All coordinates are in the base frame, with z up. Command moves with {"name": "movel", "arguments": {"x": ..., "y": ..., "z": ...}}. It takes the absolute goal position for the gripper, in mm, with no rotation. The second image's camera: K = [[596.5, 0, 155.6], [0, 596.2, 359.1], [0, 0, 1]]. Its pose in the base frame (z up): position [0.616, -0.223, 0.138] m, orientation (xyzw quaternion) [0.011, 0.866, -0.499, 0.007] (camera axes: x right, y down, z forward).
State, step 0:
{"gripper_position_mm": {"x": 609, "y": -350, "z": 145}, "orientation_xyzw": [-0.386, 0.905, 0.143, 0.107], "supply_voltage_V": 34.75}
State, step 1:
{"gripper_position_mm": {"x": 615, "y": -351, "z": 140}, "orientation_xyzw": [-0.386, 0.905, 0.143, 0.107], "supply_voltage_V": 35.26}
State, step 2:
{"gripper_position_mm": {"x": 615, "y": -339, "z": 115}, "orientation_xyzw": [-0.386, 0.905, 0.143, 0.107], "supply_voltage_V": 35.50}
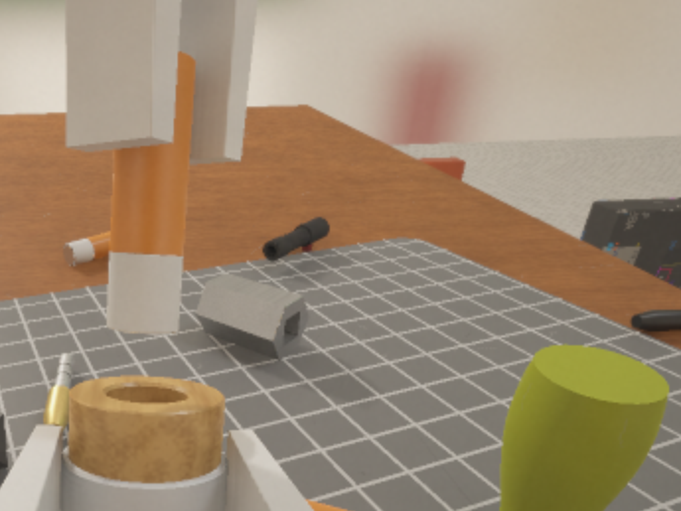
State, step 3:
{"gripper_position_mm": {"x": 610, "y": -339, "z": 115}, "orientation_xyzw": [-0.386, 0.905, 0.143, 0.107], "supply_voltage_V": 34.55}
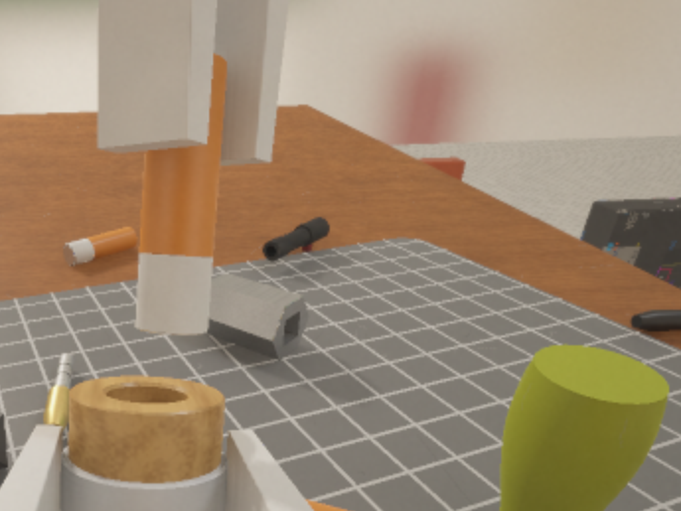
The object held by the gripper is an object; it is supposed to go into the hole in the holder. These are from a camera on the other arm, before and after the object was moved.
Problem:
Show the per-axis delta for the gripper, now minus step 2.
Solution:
{"x": -5, "y": 0, "z": 0}
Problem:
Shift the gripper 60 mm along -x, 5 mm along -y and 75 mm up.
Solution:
{"name": "movel", "arguments": {"x": 550, "y": -344, "z": 190}}
